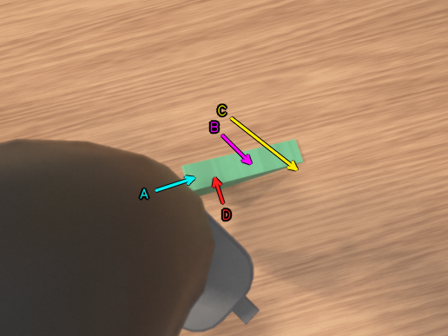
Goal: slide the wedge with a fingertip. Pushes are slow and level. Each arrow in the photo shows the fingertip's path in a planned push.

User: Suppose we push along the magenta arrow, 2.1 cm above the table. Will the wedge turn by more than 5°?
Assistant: Yes
